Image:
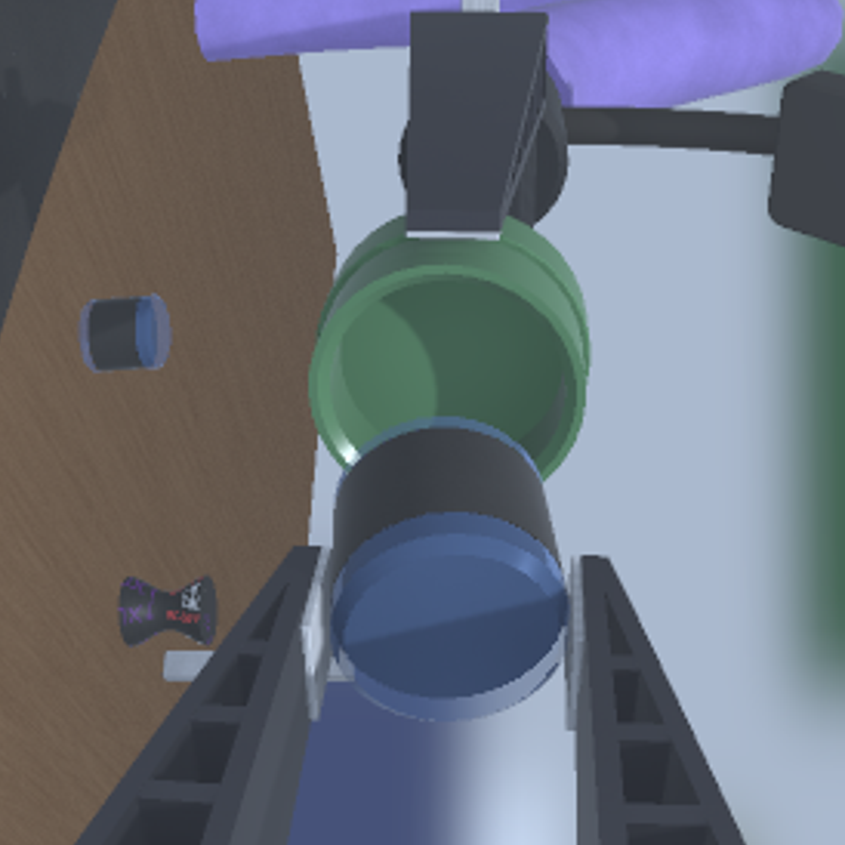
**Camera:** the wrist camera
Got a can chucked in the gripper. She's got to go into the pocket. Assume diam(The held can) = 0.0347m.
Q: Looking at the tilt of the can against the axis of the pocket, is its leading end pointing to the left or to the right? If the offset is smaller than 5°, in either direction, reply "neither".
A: Left
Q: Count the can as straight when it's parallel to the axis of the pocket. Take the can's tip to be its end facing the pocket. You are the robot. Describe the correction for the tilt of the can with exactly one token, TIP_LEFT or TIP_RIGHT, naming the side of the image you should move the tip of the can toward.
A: TIP_RIGHT
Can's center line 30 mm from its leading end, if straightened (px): (424, 608)
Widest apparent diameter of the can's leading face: 185 px
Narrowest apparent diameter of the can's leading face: 153 px
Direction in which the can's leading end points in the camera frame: [-0.07, -0.61, 0.79]
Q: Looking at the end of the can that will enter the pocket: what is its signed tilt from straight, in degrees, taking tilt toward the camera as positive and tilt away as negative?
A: 1.5°
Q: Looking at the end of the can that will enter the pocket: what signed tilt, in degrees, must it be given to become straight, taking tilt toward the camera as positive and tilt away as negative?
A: -1.5°
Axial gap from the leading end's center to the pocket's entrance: 25.1 mm
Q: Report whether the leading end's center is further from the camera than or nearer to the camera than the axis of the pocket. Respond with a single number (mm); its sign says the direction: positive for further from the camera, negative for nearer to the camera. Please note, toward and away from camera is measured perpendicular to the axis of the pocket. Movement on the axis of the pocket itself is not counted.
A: 7.2
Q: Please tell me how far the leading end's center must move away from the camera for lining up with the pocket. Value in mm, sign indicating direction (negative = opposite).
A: -7.2
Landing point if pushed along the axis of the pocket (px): (448, 431)
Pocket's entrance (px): (446, 395)
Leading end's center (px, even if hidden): (439, 501)
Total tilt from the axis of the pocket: 7.3°
